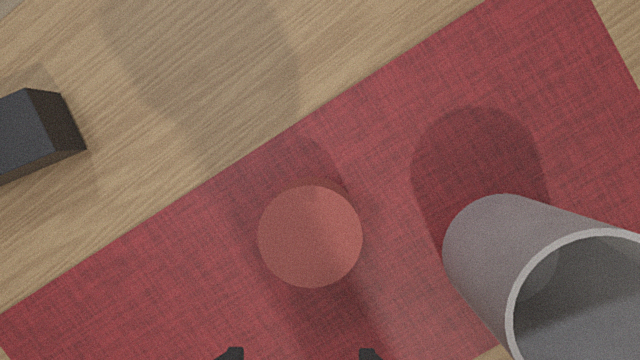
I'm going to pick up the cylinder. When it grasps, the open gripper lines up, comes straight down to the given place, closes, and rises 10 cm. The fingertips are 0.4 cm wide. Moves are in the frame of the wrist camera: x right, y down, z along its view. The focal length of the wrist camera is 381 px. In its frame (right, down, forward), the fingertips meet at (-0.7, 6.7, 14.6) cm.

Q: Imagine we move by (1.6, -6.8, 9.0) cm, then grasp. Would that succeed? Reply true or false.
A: false
